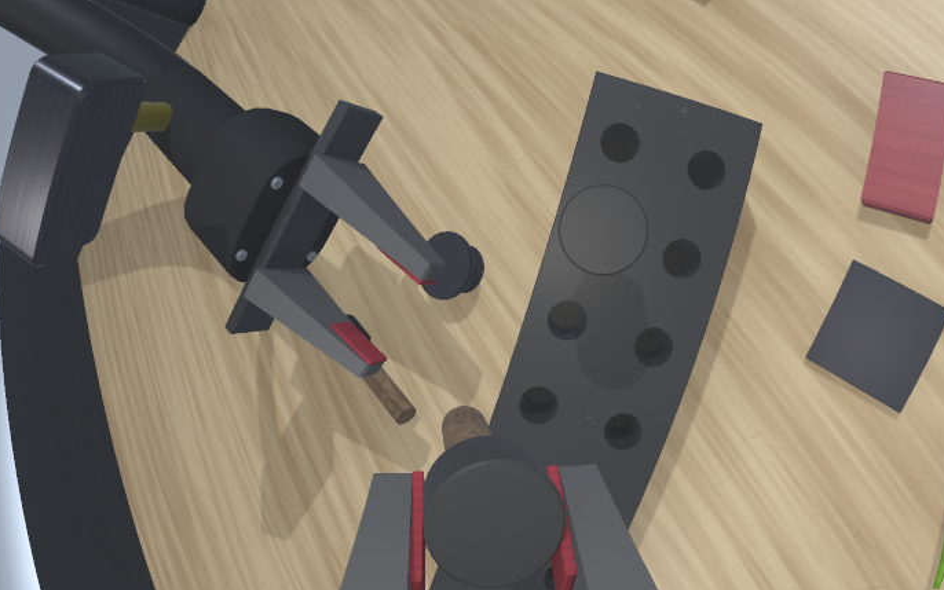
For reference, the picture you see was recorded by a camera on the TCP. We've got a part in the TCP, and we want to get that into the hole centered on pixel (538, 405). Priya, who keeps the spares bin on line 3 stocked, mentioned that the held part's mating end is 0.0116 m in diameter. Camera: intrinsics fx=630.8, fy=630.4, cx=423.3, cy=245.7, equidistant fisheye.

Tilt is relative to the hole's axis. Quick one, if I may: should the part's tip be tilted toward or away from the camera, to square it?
Toward
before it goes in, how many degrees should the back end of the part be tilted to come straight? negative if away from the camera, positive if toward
-7°
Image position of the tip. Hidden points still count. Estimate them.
(464,427)
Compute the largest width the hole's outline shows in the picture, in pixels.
39 px
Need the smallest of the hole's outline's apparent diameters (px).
37 px
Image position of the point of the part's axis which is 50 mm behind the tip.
(484,492)
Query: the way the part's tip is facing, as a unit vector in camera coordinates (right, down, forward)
[-0.01, 0.05, 1.00]
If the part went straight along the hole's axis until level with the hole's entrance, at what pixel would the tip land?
(483,390)
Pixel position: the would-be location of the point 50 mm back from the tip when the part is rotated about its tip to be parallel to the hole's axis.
(420,505)
